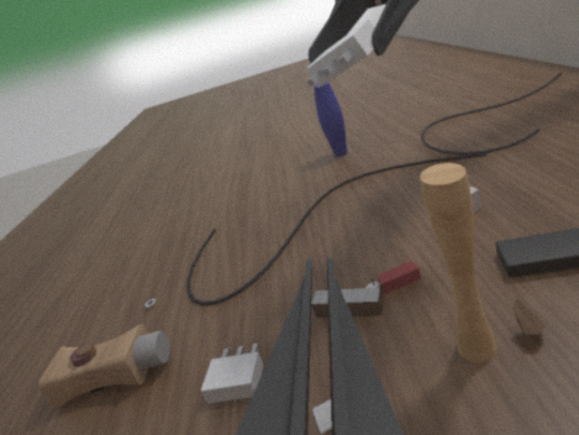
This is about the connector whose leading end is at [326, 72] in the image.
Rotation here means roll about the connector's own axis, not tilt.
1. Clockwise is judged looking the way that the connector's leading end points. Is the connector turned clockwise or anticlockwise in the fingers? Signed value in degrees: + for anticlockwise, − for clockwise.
-20
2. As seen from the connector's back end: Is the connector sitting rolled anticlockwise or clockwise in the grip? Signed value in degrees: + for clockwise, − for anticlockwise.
20
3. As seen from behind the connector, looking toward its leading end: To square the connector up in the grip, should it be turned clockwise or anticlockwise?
anticlockwise
